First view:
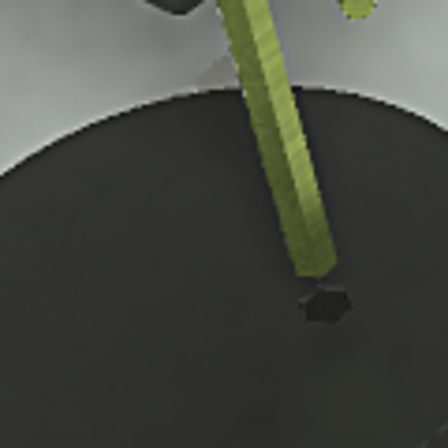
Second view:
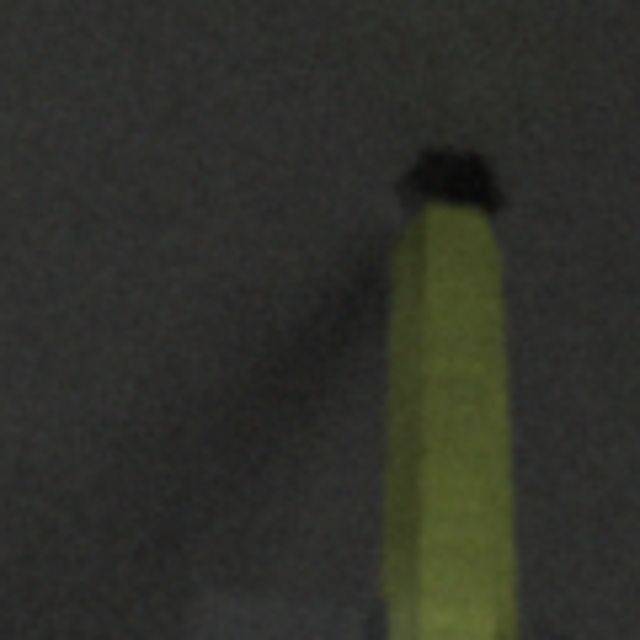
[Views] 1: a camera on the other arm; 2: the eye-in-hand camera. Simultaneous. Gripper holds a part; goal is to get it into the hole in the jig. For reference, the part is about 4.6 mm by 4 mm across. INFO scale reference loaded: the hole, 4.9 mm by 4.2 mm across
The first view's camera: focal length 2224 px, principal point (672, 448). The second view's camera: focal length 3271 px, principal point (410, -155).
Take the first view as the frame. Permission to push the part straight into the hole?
Yes. It's lined up and straight, so slide it straight in.
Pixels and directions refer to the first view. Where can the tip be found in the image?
(315, 264)
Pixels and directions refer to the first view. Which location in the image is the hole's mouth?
(326, 303)
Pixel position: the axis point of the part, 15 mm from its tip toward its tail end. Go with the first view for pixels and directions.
(281, 144)
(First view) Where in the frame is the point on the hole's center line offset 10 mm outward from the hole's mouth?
(305, 227)
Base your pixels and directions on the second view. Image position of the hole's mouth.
(447, 200)
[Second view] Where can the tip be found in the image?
(447, 248)
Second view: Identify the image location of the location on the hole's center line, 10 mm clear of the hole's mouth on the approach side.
(447, 294)
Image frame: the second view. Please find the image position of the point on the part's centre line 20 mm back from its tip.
(448, 466)
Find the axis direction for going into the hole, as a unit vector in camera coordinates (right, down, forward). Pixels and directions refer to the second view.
[0.01, -0.28, 0.96]
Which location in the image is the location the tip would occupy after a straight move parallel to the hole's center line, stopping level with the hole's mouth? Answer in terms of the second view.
(447, 200)
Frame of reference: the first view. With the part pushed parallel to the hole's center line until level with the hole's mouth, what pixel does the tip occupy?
(326, 303)
